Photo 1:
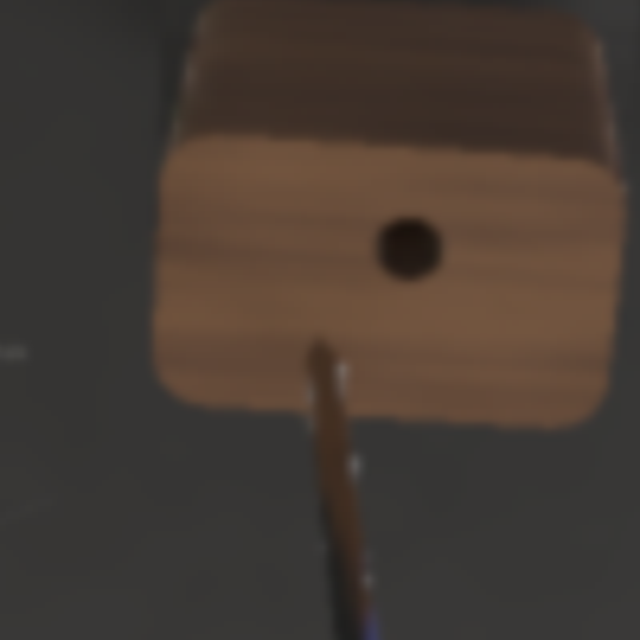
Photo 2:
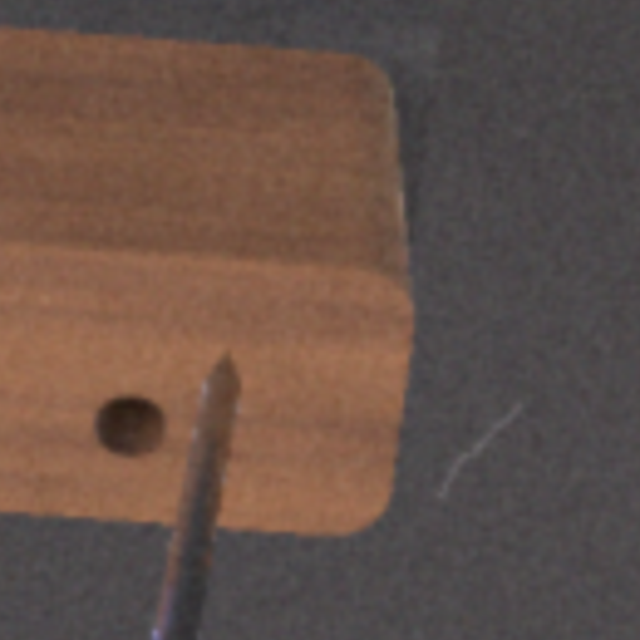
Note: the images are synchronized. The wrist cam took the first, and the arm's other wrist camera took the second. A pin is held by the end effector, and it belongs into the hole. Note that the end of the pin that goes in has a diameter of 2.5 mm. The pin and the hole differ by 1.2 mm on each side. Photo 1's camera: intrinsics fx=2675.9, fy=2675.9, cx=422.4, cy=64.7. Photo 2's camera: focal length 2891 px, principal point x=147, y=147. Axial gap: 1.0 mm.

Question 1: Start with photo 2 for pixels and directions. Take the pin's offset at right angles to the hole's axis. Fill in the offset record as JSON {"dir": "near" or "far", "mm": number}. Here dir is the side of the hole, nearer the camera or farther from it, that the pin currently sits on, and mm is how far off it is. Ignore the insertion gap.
{"dir": "near", "mm": 6.8}

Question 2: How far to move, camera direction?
6.8 mm away from the camera.

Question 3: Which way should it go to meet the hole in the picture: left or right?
Left

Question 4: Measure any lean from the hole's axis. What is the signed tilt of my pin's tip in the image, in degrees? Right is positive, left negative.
5.5°

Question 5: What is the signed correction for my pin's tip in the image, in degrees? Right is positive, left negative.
-5.5°
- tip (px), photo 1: x=319, y=338
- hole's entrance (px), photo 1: x=409, y=249
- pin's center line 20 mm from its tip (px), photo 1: x=337, y=482
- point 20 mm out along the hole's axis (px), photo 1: x=406, y=384
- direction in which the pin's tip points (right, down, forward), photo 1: [-0.09, -0.37, 0.93]
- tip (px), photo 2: x=228, y=354
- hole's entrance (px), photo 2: x=130, y=426
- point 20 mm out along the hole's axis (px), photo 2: x=118, y=618
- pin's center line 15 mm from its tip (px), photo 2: x=202, y=490
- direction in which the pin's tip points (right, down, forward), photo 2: [0.13, -0.49, 0.86]
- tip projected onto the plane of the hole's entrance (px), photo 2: x=228, y=345
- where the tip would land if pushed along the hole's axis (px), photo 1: x=319, y=332
